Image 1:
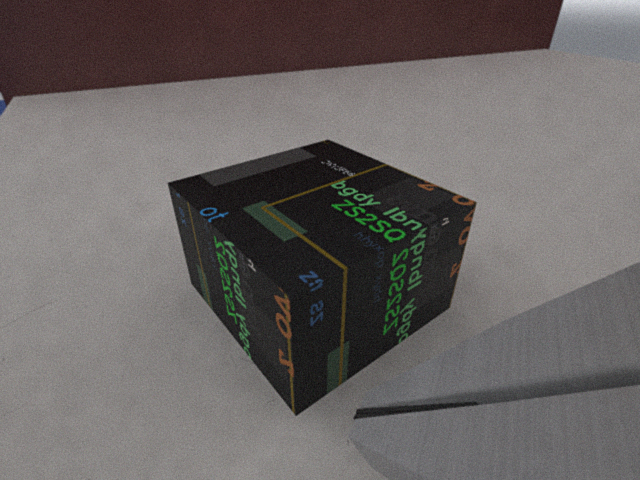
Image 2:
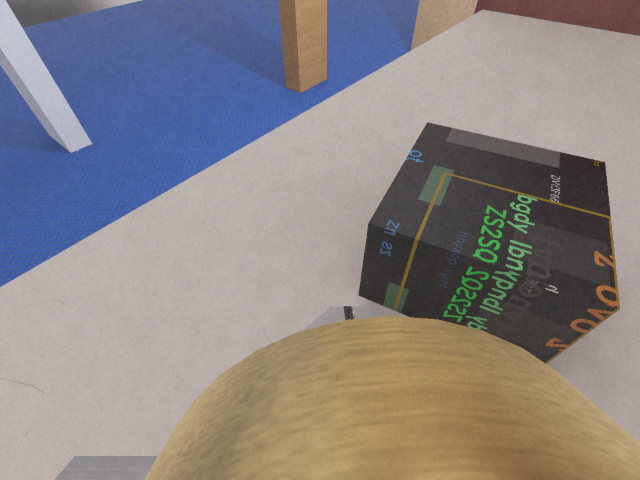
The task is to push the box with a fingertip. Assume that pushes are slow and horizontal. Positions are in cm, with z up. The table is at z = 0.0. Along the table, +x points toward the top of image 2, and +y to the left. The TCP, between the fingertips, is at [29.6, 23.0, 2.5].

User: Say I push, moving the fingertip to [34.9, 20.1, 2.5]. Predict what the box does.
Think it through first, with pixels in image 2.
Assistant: The push goes from [347, 318] to [396, 228].
In image 2, it goes mostly up.
The center of mass is at [475, 231]. Projected to the push's height, it's at [473, 235].
The push's line passes left of the center of mass.
Pushing up, left of the center of mass, turns it clockwise.
Answer: It slides, and turns clockwise by about 20° (seen from above).

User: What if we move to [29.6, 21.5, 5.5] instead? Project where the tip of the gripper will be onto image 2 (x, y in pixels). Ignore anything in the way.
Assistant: [393, 277]

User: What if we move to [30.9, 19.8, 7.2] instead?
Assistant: [446, 216]
